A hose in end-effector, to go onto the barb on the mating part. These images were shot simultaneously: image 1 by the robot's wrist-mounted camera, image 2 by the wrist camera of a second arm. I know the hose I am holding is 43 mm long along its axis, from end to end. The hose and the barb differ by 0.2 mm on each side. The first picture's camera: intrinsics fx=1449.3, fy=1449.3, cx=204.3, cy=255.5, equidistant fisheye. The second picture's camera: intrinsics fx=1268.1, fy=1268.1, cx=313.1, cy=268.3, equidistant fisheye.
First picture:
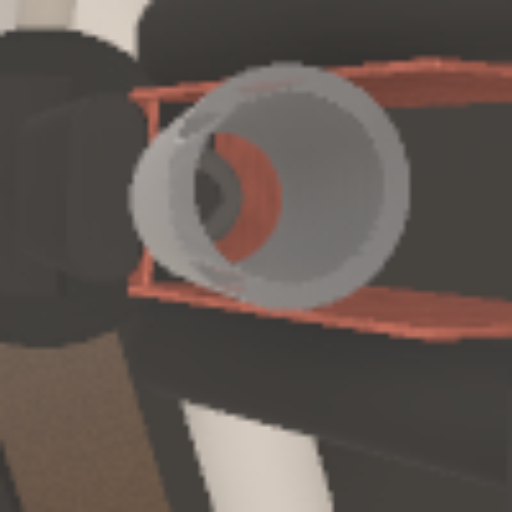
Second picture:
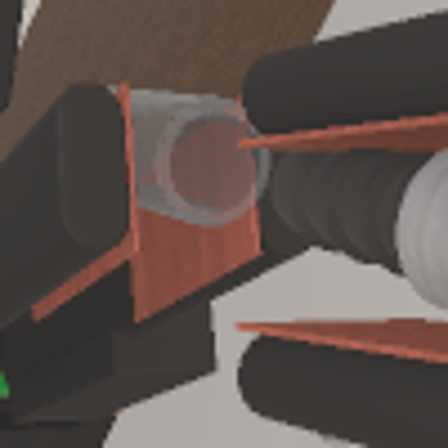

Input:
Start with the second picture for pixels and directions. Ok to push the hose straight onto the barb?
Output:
Yes. It's lined up and straight, so slide it straight on.
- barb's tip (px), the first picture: (194, 197)
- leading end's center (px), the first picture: (215, 198)
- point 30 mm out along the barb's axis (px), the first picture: (221, 199)
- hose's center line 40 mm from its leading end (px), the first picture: (282, 188)
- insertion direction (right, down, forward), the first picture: [-0.09, -0.04, 1.00]
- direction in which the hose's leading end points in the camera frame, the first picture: [-0.11, -0.02, 0.99]
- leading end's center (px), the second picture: (215, 162)
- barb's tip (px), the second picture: (309, 186)
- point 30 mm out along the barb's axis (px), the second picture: (197, 157)
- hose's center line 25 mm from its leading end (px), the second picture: (137, 146)
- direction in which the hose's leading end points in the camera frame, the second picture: [0.51, 0.16, -0.84]
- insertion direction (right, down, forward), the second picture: [0.49, 0.18, -0.85]
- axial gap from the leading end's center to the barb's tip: 24.4 mm
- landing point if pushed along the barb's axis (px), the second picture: (309, 186)
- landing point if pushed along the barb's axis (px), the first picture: (194, 197)
